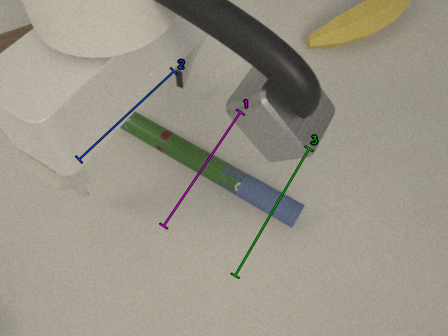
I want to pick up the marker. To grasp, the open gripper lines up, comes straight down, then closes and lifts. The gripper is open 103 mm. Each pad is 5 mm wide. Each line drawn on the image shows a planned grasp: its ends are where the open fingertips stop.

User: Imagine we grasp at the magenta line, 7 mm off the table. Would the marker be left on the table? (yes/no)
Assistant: no
